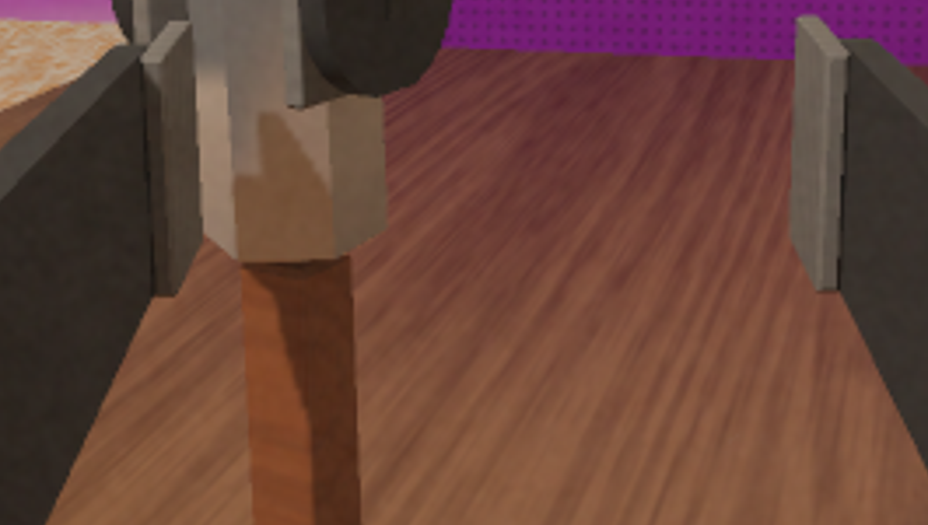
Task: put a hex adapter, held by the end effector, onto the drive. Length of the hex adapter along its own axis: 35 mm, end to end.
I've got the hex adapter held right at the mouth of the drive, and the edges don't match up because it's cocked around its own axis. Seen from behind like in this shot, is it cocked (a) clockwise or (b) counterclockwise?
a
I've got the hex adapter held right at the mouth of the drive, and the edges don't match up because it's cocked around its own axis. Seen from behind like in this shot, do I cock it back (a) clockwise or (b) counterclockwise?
b
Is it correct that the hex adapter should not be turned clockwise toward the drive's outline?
Yes
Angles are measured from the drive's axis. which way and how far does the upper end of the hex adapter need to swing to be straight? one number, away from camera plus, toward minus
+3°
